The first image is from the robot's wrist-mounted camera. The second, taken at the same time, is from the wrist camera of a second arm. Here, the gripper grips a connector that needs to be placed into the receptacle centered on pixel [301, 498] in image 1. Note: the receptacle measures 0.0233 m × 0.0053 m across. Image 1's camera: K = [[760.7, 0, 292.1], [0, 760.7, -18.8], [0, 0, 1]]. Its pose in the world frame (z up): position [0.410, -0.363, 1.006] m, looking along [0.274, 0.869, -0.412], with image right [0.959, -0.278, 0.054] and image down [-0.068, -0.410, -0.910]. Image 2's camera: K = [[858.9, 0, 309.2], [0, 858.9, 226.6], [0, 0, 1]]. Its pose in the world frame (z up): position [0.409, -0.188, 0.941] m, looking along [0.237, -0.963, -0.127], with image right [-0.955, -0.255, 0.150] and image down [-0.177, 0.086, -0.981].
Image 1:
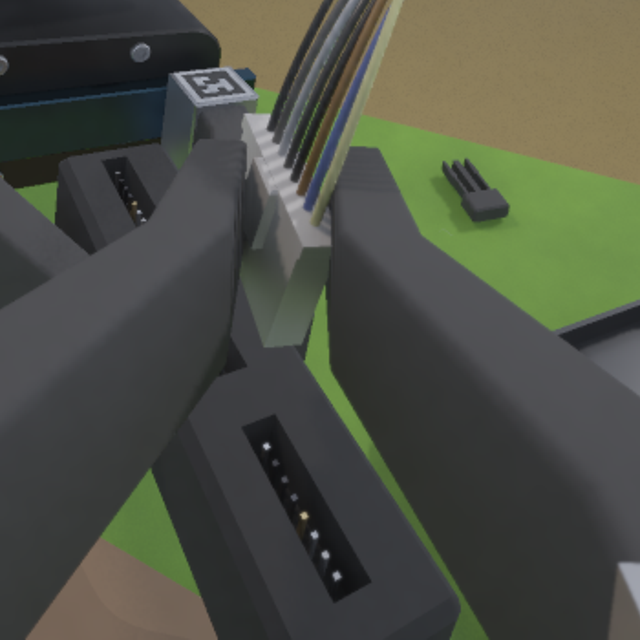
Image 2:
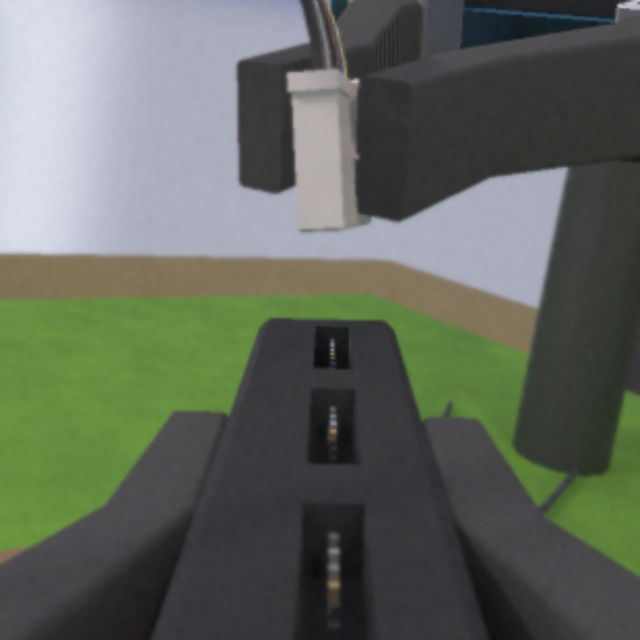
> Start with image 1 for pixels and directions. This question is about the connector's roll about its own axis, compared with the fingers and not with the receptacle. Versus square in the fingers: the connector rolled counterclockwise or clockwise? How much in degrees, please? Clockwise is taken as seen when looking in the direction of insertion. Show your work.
Across its leading end, its midline runs from [238, 275] to [273, 273]
Square in the fingers, that would run from [238, 270] to [274, 278]
So it's rolled about 21° counterclockwise
So: Counterclockwise, 21°
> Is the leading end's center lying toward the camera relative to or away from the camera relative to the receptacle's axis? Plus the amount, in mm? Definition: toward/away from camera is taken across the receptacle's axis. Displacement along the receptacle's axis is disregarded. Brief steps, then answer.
Image 1: leading end at [256, 274], receptacle at [301, 498]
Image 2: leading end at [338, 227], receptacle at [332, 345]
Let g be the gap along the axis, d the offset away from image 1's camera, and s the offset to the right in image 1
s ≈ -11.8 mm
In image 1 it looks 22.0 mm out along the axis: 0.6 g + 0.8 d + 0.07 s = 22.0
In image 2 it looks 14.3 mm out along the axis: 0.97 g - 0.2 d + 0.16 s = 14.3
Solving: g = 19.5 mm, d = 13.9 mm
So: Away, 13.9 mm
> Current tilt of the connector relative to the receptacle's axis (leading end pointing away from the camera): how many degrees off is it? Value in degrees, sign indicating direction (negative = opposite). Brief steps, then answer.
If it were straight, the connector would be seen about 49° from end-on
It's seen about 47° from end-on
Its tail end leans 49 - 47 = 2° toward the camera, so its leading end points away from the camera
So: 2
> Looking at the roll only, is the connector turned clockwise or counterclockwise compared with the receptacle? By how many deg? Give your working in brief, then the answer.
Across its leading end, its midline runs from [238, 275] to [273, 273]
Matched to the receptacle, that would run from [239, 277] to [272, 270]
So it's rolled about 10° clockwise
So: Clockwise, 10°
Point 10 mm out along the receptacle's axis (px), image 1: [315, 440]
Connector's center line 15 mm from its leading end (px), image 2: [333, 103]
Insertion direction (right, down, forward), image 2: [-0.02, 0.99, 0.12]
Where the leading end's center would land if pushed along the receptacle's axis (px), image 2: [335, 384]
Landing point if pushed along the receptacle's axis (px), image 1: [235, 382]
